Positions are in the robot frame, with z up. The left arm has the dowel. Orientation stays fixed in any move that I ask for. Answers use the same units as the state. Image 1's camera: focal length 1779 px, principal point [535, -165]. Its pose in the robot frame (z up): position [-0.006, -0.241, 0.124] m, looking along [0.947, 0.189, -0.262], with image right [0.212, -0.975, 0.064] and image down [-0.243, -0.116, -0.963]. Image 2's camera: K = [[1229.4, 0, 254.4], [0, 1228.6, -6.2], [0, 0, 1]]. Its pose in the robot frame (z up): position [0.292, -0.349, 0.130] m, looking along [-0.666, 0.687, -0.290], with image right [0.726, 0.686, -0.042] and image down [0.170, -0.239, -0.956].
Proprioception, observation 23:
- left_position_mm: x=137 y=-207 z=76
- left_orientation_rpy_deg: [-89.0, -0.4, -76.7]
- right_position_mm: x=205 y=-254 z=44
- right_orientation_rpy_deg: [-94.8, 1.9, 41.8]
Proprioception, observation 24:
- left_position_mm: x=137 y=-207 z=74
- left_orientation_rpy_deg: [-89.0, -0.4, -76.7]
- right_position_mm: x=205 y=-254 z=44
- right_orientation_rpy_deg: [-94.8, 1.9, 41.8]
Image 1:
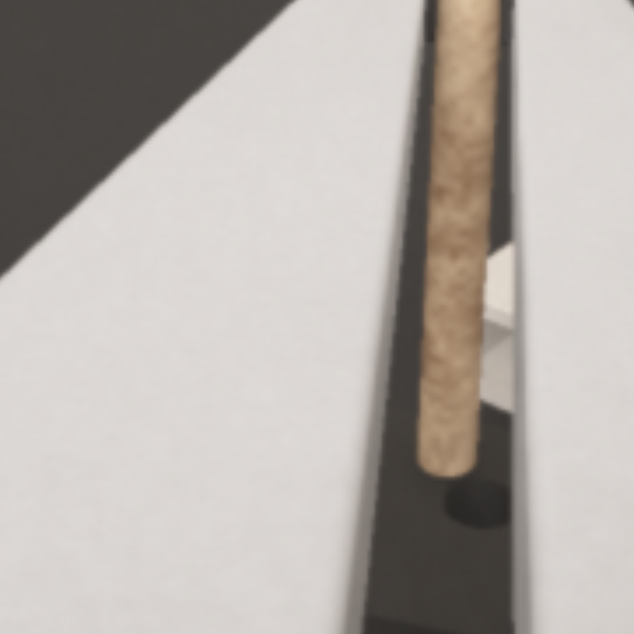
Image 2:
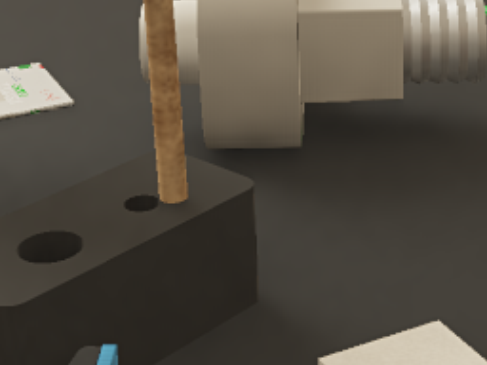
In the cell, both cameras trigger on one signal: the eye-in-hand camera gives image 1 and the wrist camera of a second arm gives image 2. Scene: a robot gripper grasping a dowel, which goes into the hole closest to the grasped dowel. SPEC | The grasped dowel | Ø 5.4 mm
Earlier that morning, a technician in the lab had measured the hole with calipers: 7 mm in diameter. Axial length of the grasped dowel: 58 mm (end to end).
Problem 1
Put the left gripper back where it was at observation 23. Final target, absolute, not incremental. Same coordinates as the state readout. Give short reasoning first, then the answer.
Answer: Now at x=137 y=-207 z=74
Move by x=0 y=0 z=2
x: 137 + 0 = 137
y: -207 + 0 = -207
z: 74 + 2 = 76
So: x=137 y=-207 z=76
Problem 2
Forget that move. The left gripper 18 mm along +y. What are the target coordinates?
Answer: x=137 y=-189 z=74
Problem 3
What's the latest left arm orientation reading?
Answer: [-89.0, -0.4, -76.7]
